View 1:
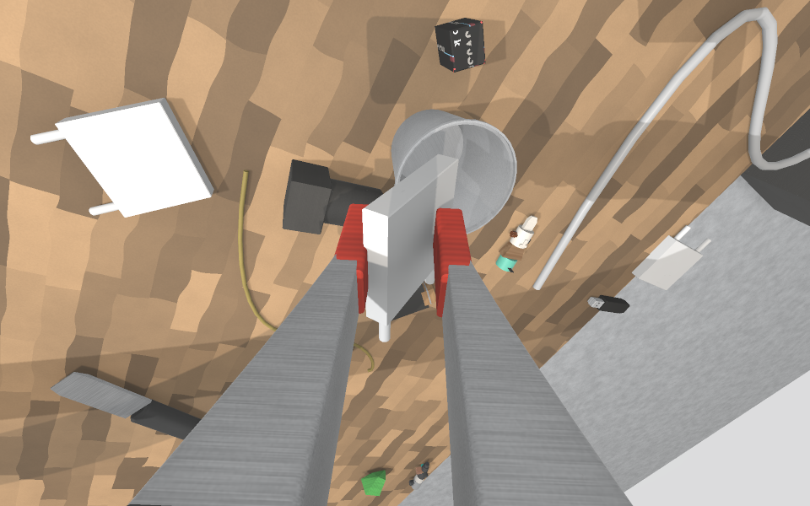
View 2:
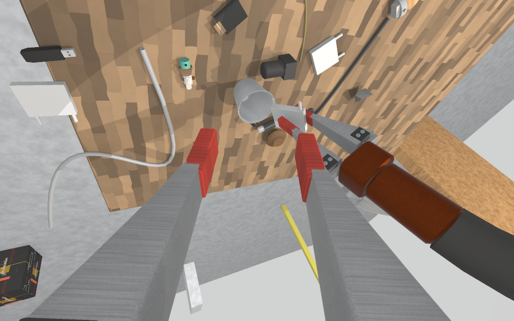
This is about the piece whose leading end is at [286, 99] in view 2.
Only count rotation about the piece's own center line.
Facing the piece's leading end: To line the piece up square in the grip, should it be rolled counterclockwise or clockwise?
clockwise
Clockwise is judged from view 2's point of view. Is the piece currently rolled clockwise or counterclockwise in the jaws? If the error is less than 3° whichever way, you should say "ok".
counterclockwise
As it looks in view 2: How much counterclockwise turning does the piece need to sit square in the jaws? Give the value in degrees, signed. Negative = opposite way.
-28
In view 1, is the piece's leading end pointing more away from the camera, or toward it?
away
